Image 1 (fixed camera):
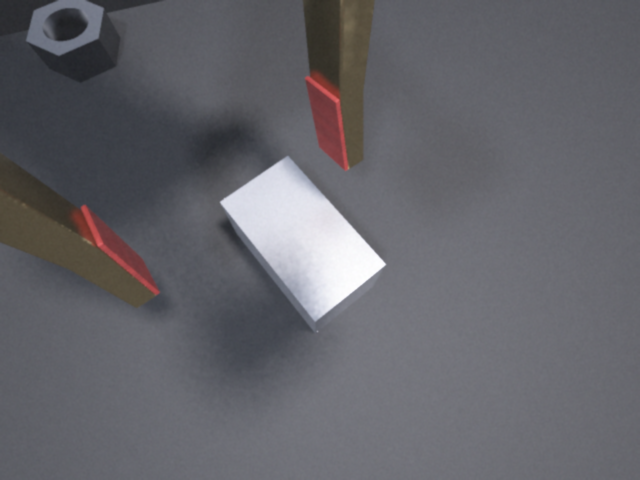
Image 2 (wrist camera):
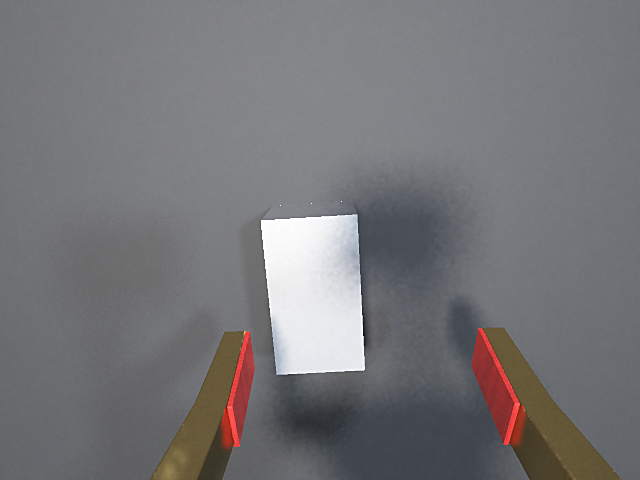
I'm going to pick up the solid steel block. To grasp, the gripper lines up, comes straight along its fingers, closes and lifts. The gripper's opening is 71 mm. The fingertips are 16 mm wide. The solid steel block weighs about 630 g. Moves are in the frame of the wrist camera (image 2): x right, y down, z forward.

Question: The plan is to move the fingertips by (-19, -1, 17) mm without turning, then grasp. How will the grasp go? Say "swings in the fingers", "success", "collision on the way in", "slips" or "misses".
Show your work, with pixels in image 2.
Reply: Open fingertips: (207, 334) and (403, 331)
Their height above the table: 47 mm
Way in: clear.
Between the pads: nothing. They close 9 mm short of it.
Answer: misses
